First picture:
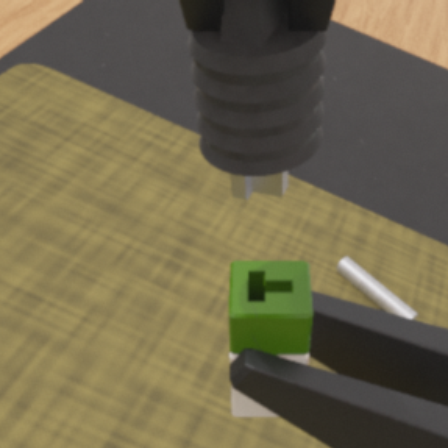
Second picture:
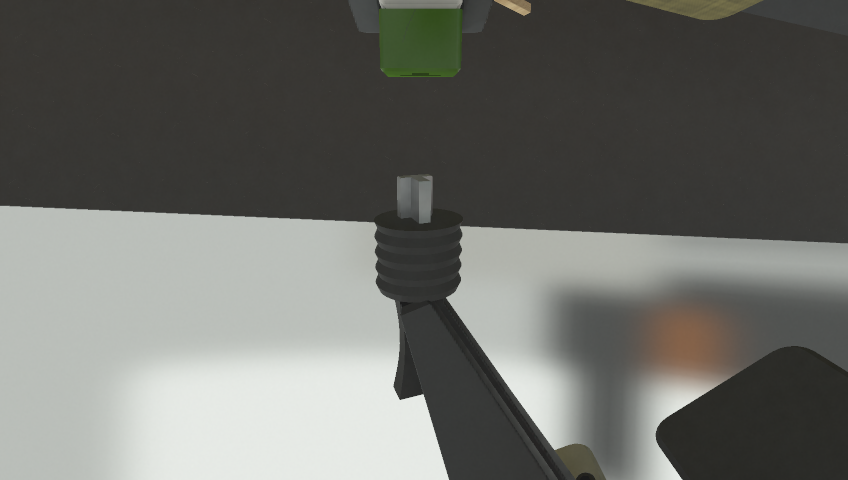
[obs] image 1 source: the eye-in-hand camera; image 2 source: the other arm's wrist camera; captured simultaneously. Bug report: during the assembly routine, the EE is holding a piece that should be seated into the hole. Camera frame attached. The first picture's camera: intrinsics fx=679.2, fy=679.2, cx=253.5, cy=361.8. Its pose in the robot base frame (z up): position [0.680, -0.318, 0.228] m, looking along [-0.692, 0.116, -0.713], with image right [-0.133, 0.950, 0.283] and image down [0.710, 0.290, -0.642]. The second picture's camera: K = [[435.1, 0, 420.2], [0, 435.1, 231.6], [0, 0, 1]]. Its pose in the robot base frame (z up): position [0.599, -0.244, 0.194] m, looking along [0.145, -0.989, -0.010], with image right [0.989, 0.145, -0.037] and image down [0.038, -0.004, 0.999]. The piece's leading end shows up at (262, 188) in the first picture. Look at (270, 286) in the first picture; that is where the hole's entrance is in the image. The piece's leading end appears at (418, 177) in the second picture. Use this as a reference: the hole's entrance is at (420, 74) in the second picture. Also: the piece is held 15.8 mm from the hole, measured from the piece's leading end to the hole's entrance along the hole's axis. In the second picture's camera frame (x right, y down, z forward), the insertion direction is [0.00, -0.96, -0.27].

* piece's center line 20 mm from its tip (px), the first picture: (256, 15)
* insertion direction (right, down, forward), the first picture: [0.00, 0.64, 0.77]
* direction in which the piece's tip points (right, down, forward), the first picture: [0.04, 0.64, 0.76]
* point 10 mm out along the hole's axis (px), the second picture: (420, 142)
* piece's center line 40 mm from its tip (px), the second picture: (418, 384)
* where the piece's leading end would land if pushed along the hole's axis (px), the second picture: (418, 75)
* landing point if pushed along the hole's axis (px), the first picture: (261, 285)

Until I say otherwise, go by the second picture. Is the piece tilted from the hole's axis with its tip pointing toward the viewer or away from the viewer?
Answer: toward

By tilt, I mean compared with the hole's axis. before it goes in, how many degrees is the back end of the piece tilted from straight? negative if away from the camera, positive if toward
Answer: -2°

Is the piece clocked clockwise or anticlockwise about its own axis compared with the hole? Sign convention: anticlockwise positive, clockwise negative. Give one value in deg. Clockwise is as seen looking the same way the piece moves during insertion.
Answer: -20

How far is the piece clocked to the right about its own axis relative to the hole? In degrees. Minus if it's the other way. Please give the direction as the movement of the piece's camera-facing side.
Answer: 20

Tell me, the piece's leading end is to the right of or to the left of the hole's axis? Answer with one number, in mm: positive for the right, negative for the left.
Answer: 0

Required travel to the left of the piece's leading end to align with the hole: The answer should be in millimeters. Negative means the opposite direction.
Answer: 0

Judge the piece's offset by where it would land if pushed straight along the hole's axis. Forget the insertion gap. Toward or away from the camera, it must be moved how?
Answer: Toward the camera

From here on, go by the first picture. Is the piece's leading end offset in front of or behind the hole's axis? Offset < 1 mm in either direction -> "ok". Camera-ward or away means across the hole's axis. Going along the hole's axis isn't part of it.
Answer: ok
